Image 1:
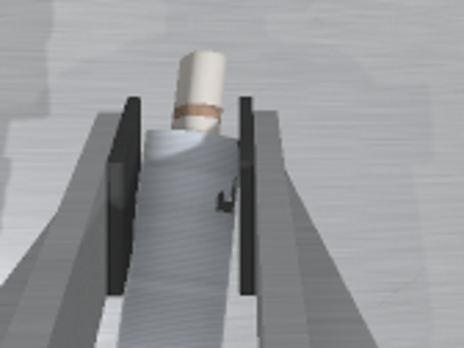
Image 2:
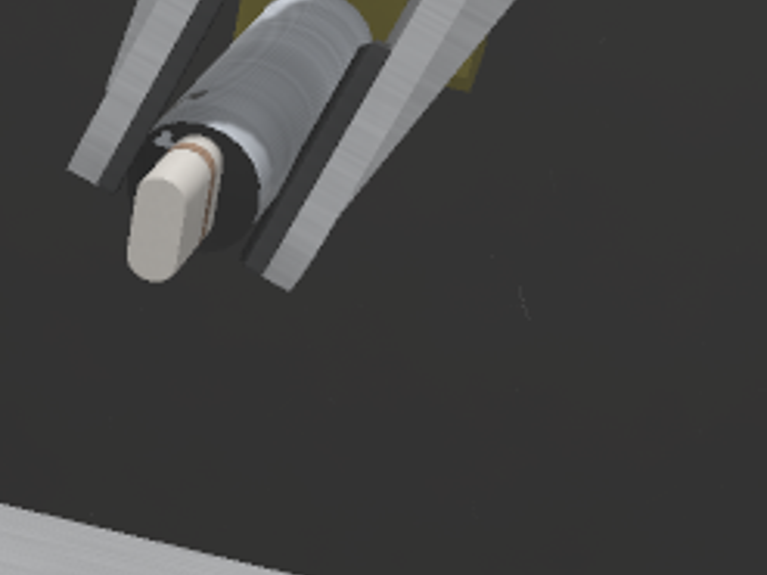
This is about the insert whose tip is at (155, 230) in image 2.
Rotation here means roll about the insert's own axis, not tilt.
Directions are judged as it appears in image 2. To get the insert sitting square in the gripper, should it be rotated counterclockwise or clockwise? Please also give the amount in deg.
Clockwise, 18.7°
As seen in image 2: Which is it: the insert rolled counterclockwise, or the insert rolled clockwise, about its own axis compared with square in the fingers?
Counterclockwise
